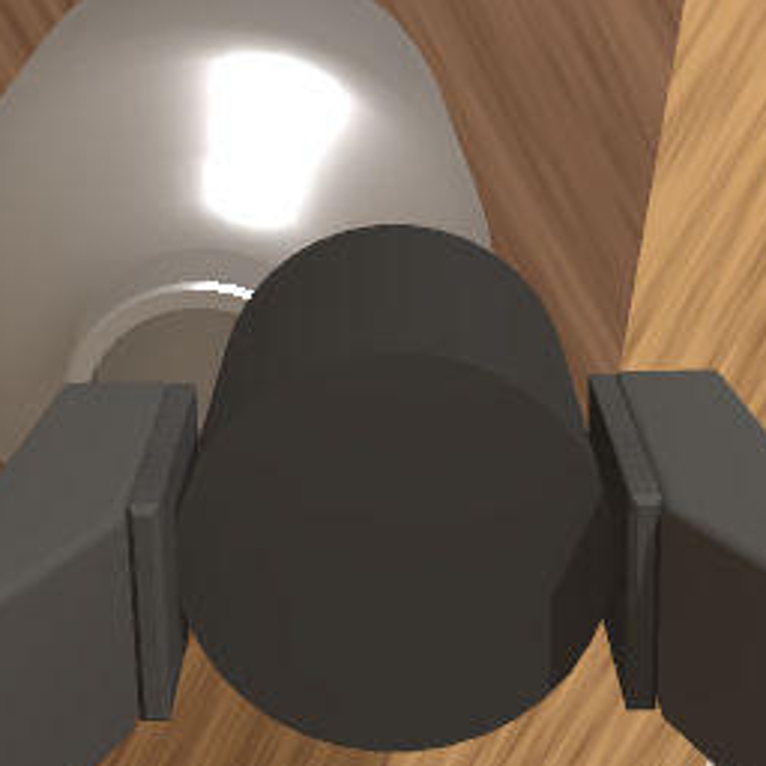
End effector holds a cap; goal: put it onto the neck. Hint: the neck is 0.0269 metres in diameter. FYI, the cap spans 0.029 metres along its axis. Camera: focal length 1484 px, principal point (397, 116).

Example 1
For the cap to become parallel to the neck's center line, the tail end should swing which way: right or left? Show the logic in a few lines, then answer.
Leading end at (394, 388)
20 mm back along its center line: (394, 496)
If it were straight, that would be at (411, 507)
The difference has a component of 17.5 px left
At about 13.37 px/mm, that's 17.5 / 13.37 = 1.3 mm
Its tail end leans asin(1.3 / 20) = 4° that way, so its leading end points right
So: Right
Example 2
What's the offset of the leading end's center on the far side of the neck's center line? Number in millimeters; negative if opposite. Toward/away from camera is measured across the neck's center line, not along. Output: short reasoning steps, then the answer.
Leading end at (394, 388), neck at (199, 412)
Gap along the axis ≈ 14.1 mm
Pushed straight on, it lands at (384, 323)
Its miss has a component of 87.2 px toward the camera
Scale that way ≈ 9.44 px/mm
Offset = 87.2 / 9.44 = 9.2 mm
So: -9.2
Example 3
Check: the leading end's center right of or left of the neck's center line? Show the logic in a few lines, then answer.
Leading end at (394, 388), neck at (199, 412)
Gap along the axis ≈ 14.1 mm
Pushed straight on, it lands at (384, 323)
Its miss has a component of 185.1 px right
Scale that way ≈ 10.32 px/mm
Offset = 185.1 / 10.32 = 17.9 mm
So: Right
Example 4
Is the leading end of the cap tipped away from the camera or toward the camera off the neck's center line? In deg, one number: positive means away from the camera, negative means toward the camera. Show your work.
If it were straight, the cap would be seen about 26° from end-on
It's seen about 23° from end-on
Its tail end leans 26 - 23 = 3° toward the camera, so its leading end points away from the camera
So: 3
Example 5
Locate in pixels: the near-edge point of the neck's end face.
(197, 289)
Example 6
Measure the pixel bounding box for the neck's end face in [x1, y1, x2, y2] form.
[66, 289, 331, 529]
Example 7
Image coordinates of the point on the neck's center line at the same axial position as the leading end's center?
(189, 485)
